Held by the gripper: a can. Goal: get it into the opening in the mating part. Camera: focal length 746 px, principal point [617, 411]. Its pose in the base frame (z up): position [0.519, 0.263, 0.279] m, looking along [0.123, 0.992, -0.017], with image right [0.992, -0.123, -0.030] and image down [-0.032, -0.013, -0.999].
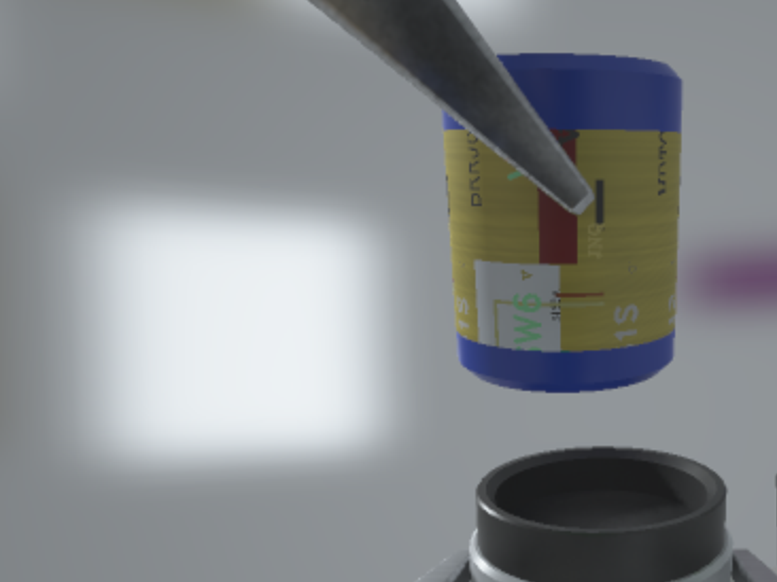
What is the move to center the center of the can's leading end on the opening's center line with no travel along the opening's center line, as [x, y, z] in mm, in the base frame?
[5.8, 0.3, 0.1]
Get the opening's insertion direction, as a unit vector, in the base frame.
[0.00, 0.24, -0.97]
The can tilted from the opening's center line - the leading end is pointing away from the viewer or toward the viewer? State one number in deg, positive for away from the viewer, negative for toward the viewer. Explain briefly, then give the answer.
If it were straight, the can would be seen about 79° from end-on
It's seen about 74° from end-on
Its back end leans 79 - 74 = 5° toward the viewer, so its leading end points away from the viewer
So: 5
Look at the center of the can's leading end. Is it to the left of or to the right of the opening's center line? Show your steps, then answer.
Leading end at [567, 364], opening at [601, 482]
Gap along the axis ≈ 21.9 mm
Pushed straight in, it lands at [569, 484]
Its miss has a component of 32.3 px to the left
Scale that way ≈ 5.6 px/mm
Offset = 32.3 / 5.6 = 5.8 mm
So: left
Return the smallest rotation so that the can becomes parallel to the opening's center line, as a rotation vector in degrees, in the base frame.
[-5, 0, 0]
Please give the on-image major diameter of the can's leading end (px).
190
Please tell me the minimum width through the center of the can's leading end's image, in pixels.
51
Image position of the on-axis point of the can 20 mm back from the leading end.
[565, 244]
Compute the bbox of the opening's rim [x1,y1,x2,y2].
[494, 450, 707, 524]
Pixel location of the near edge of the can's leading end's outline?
[565, 392]
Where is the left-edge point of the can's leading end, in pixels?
[472, 364]
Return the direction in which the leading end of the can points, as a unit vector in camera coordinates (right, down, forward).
[-0.01, 0.94, 0.33]
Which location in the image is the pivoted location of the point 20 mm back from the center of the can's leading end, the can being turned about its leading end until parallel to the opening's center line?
[564, 244]
